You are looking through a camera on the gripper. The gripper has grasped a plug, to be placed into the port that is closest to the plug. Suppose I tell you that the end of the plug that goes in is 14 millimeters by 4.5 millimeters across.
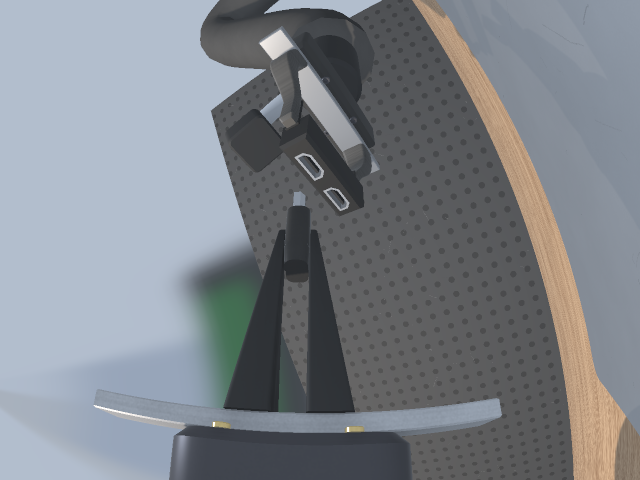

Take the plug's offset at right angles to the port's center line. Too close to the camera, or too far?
Too far.

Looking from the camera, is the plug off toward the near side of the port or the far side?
Far side

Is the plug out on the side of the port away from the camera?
Yes

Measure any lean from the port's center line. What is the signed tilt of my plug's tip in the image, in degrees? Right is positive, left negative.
-2°

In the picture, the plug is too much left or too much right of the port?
Too much left

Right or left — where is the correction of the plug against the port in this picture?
Right

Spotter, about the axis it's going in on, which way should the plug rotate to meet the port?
Counterclockwise
